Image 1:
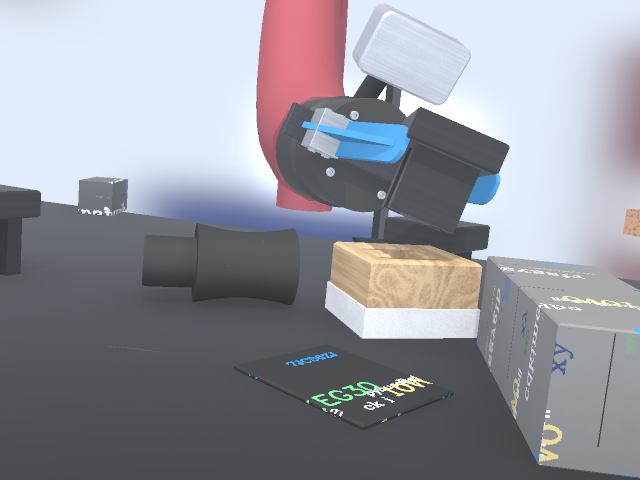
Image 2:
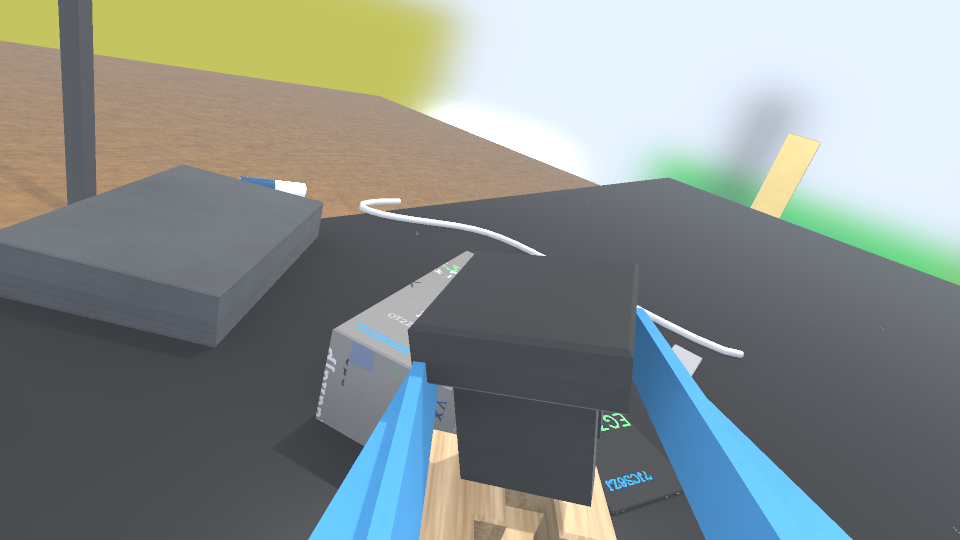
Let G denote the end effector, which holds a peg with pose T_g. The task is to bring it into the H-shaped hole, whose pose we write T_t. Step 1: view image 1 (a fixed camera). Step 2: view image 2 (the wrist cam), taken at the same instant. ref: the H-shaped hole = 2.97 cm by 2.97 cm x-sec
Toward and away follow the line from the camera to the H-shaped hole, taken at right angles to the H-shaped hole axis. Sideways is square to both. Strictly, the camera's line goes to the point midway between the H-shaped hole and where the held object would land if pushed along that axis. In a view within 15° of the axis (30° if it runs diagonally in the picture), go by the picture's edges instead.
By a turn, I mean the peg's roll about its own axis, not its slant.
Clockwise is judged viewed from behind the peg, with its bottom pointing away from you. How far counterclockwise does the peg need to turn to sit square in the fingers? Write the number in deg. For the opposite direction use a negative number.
17
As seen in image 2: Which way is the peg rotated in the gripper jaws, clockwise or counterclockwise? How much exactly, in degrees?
17 degrees clockwise
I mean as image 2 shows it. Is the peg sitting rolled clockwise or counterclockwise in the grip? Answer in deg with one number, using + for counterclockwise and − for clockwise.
-17
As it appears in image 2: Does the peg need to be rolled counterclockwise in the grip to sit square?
Yes
